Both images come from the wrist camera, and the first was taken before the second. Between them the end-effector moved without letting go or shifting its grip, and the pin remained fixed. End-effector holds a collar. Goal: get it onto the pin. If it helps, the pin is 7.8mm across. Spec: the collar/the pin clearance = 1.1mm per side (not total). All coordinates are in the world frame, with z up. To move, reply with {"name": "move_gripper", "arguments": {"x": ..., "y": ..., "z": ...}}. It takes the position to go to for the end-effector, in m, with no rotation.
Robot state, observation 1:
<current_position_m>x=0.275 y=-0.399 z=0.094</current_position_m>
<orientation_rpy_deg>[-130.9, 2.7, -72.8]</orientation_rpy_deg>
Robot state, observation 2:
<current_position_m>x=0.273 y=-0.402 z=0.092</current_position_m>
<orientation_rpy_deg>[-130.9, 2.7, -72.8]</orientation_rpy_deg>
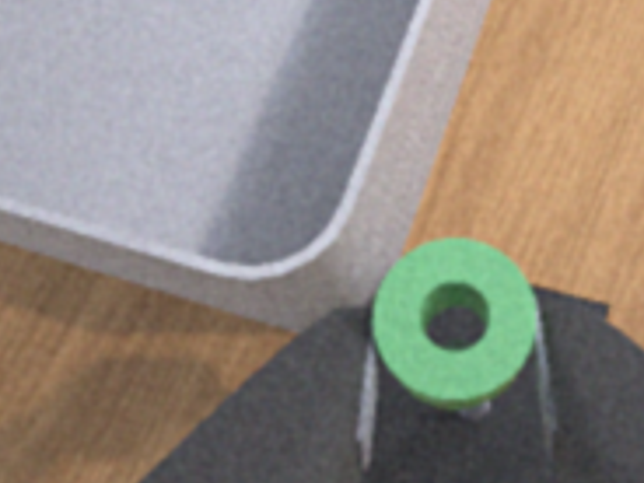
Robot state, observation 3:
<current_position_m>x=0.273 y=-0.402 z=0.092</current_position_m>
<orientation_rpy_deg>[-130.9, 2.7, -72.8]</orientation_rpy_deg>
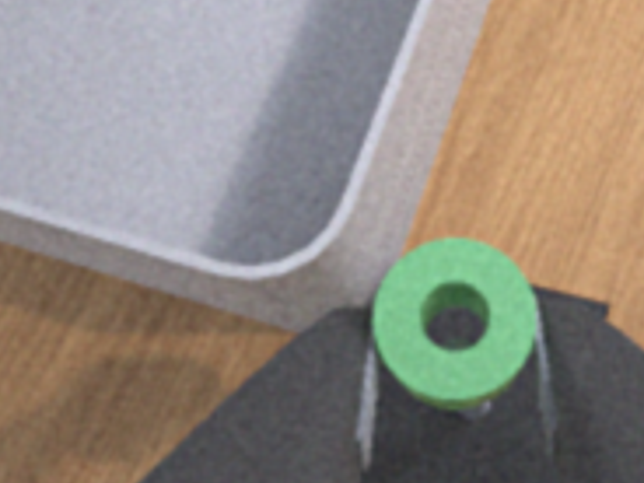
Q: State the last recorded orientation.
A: [-130.9, 2.7, -72.8]
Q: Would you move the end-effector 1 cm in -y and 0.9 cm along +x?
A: {"name": "move_gripper", "arguments": {"x": 0.282, "y": -0.412, "z": 0.092}}
